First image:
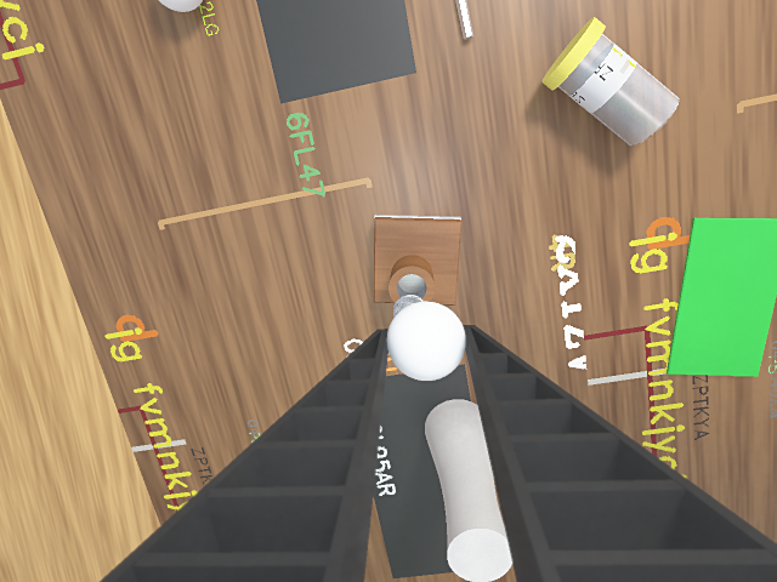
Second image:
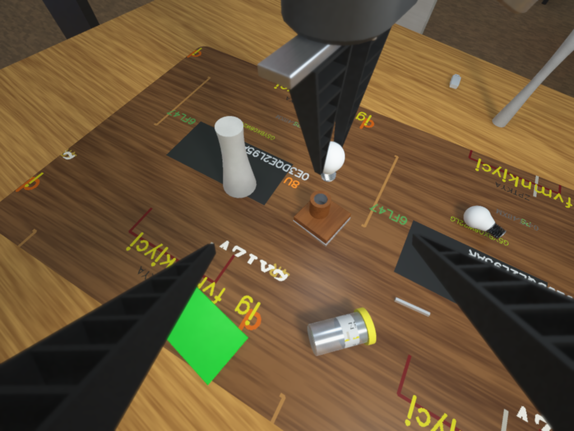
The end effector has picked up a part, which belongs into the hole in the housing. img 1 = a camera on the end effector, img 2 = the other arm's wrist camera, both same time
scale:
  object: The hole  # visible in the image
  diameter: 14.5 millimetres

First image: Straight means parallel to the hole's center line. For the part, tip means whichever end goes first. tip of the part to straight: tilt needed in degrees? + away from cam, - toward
-2°
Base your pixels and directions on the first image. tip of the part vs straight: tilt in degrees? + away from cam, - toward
+2°
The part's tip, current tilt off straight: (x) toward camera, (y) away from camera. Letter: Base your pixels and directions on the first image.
y
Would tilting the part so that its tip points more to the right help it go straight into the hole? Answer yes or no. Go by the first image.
yes
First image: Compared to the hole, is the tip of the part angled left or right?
Left.
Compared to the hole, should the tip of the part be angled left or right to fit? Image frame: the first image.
Right.
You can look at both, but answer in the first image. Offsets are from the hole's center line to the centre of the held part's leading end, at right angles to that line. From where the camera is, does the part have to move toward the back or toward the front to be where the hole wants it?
back
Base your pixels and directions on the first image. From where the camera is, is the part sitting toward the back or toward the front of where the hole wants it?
front
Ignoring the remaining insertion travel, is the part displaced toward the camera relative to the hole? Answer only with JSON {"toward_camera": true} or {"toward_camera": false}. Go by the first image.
{"toward_camera": true}
